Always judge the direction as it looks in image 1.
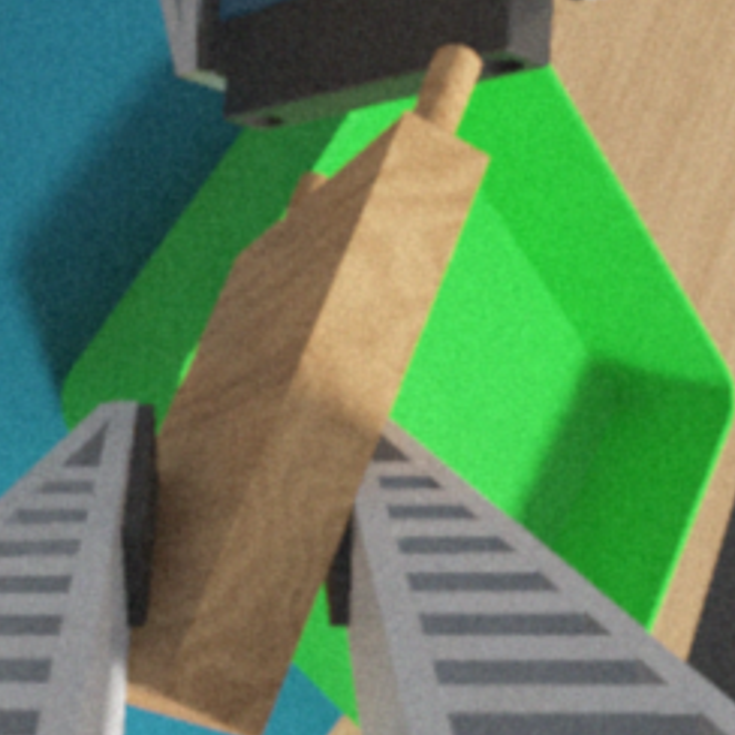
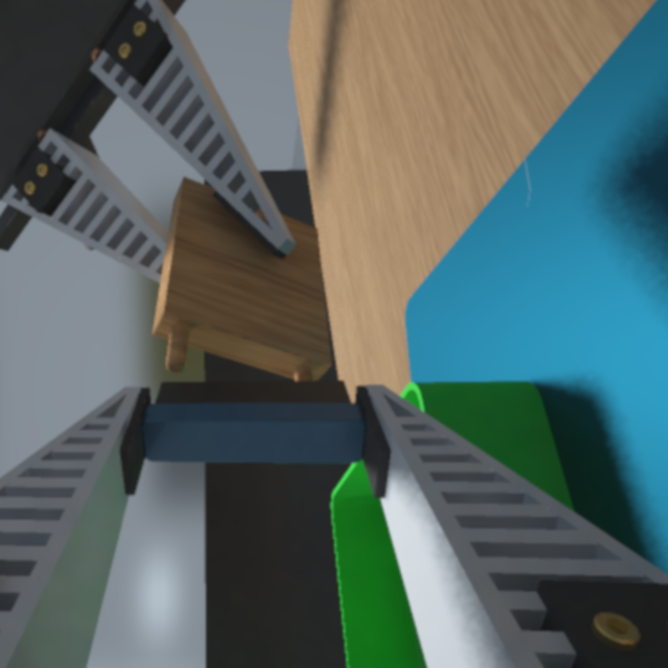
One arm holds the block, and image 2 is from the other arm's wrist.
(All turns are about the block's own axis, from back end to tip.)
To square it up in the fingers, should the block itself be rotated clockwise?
no
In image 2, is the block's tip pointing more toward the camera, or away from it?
toward
